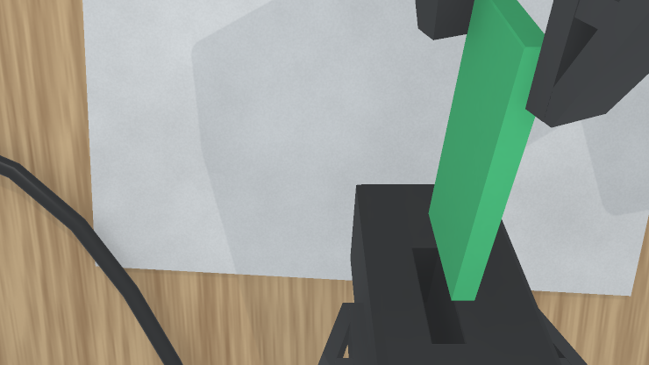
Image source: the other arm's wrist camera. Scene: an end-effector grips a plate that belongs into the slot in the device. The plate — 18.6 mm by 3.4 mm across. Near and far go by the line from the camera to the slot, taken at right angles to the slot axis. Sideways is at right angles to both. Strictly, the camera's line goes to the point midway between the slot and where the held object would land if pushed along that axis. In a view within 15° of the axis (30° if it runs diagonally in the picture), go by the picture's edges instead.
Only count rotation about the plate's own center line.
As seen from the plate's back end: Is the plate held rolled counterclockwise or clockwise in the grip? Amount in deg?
clockwise, 22°

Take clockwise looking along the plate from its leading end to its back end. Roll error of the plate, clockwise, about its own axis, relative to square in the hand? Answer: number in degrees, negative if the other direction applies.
-22

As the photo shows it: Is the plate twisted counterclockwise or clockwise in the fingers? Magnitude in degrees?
clockwise, 22°

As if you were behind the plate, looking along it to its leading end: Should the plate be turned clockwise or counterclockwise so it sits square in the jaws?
counterclockwise
